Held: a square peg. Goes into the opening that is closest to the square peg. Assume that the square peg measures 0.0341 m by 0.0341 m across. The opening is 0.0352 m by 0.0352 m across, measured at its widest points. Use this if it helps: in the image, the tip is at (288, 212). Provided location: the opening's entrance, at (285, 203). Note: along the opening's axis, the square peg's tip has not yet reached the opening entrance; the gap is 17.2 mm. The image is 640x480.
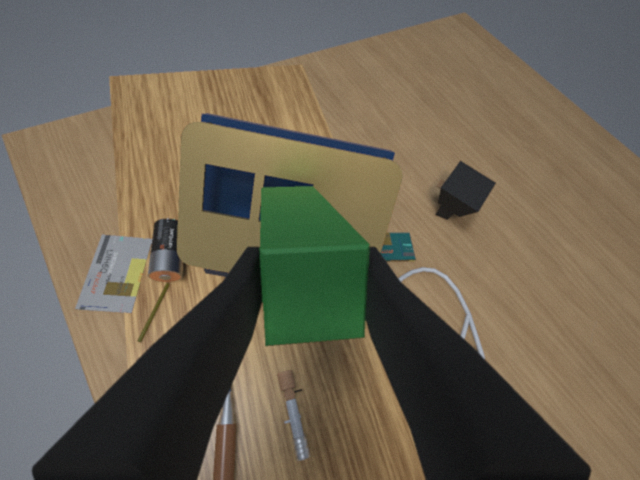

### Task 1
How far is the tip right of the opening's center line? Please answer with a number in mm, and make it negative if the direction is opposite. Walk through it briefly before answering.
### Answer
Tip at (288, 212), opening at (285, 203)
Gap along the axis ≈ 17.2 mm
Pushed straight in, it lands at (289, 205)
Its miss has a component of 4.7 px right
Scale that way ≈ 1.39 px/mm
Offset = 4.7 / 1.39 = 3.4 mm
Final answer: 3.4
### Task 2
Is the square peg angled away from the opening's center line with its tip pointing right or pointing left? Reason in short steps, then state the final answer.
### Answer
Tip at (288, 212)
50 mm back along its center line: (294, 232)
If it were straight, that would be at (281, 238)
The difference has a component of 11.1 px right
At about 1.86 px/mm, that's 11.1 / 1.86 = 6.0 mm
Its tail end leans asin(6.0 / 50) = 7° that way, so its tip points left
Final answer: left
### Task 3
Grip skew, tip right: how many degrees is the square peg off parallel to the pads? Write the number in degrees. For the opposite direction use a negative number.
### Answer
-8
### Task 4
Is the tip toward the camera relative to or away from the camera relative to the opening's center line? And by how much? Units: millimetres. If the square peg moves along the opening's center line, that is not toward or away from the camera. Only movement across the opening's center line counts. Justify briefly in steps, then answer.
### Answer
Tip at (288, 212), opening at (285, 203)
Gap along the axis ≈ 17.2 mm
Pushed straight in, it lands at (289, 205)
Its miss has a component of 0.4 px away from the camera
Scale that way ≈ 1.33 px/mm
Offset = 0.4 / 1.33 = 0.3 mm
Final answer: away, 0.3 mm
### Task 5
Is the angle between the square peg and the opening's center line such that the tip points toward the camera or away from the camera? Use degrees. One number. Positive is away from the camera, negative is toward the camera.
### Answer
6
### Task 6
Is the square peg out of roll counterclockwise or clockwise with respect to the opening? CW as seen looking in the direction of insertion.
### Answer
counterclockwise
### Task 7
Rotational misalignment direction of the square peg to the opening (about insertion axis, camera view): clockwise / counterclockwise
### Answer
counterclockwise
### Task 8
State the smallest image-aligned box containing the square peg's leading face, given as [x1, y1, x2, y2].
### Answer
[263, 187, 311, 235]
